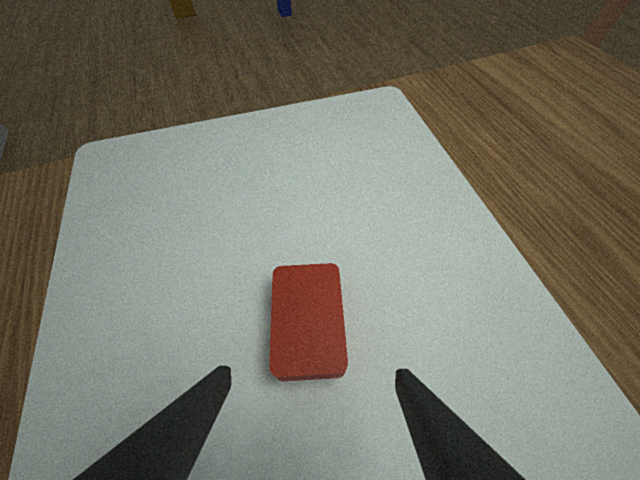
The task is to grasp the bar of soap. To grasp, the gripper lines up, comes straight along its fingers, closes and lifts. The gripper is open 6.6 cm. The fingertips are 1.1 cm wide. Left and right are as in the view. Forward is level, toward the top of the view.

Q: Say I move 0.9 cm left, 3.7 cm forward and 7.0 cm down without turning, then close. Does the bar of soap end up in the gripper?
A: No.
